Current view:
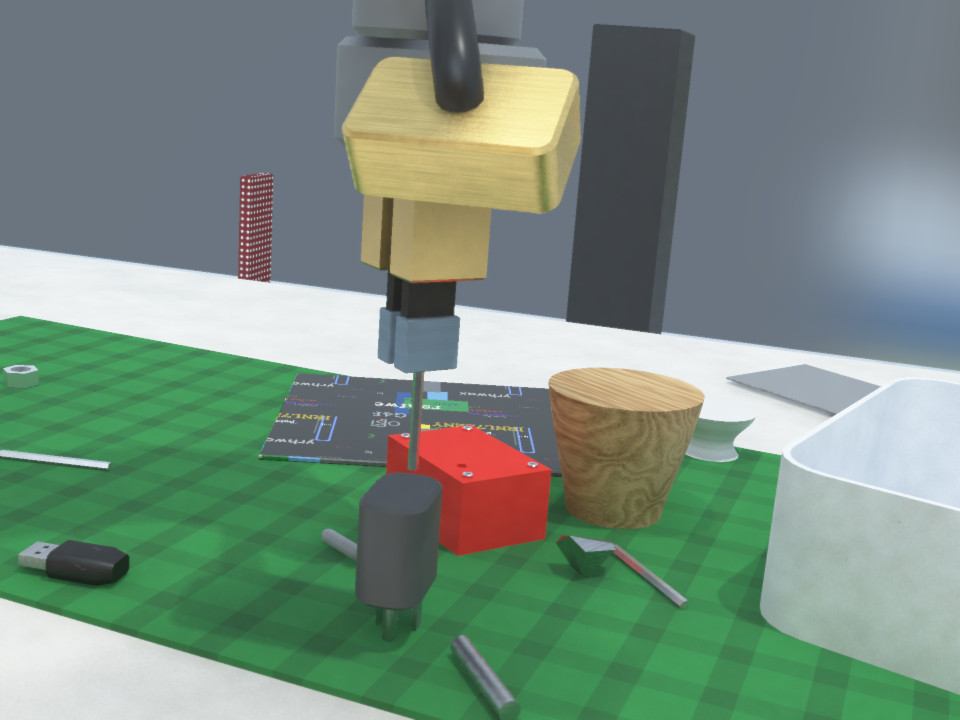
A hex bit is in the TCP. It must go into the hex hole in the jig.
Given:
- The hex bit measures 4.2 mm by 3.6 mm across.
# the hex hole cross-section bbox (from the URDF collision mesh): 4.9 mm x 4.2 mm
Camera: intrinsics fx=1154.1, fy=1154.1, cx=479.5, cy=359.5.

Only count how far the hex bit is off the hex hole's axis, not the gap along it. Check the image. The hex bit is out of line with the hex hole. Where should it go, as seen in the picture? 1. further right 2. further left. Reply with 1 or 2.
1
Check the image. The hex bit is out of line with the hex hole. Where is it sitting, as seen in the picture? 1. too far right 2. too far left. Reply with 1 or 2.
2
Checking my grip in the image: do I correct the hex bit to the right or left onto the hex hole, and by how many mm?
Right, 19 mm
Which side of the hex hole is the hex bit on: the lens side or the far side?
the lens side
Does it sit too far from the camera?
No.
